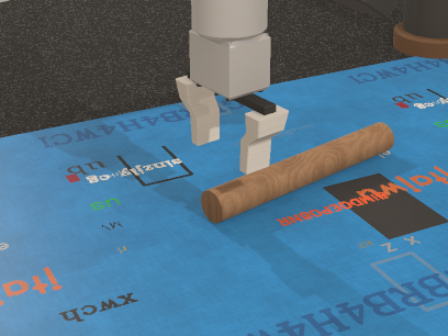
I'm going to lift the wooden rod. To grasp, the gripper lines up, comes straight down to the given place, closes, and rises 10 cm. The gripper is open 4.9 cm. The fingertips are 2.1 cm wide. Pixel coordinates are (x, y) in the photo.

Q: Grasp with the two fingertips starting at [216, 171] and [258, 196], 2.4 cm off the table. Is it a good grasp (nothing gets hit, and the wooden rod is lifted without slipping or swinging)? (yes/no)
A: no
